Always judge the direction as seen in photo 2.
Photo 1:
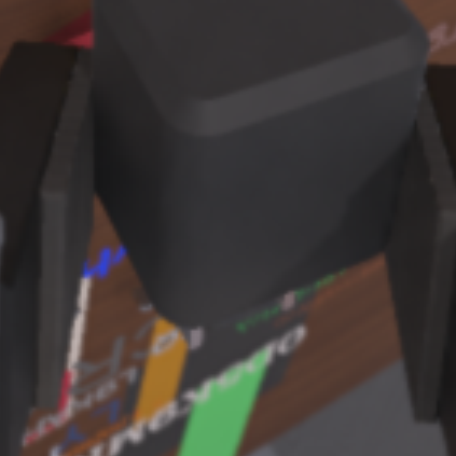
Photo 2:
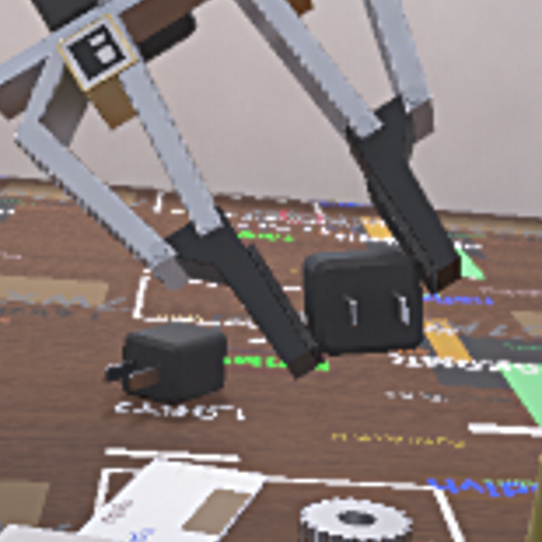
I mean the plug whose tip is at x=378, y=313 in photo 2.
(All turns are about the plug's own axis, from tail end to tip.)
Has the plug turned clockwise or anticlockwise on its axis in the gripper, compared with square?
clockwise
